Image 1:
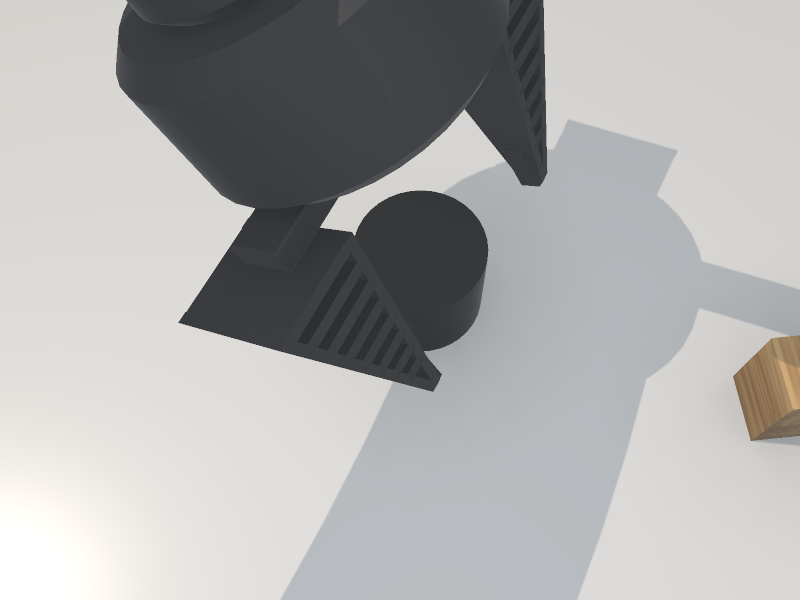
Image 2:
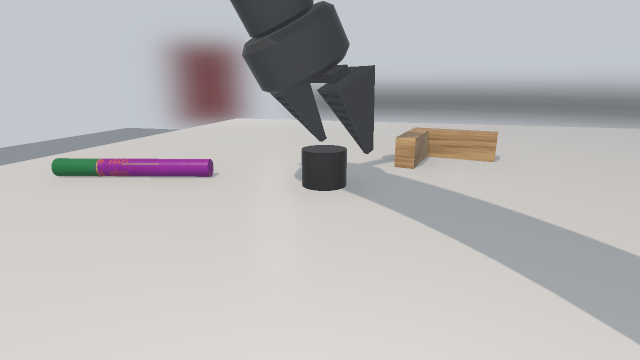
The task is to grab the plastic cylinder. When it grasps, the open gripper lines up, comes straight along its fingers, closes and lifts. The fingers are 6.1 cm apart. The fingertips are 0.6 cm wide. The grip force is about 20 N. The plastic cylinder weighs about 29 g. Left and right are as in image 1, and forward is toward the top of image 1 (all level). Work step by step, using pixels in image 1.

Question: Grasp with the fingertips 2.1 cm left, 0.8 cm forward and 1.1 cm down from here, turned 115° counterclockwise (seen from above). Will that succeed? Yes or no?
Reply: Open fingertips: [296, 264] and [512, 269]
Their height above the table: 2.0 cm
Way in: clear.
The fingers overlap it by 1.3 cm from their tips.
Width at the pads: 3.6 cm
Once gripped, the pads press on it head-on.
Weight: about 29 g
Center of mass: [420, 272]
The pads can hold that.
Answer: Yes
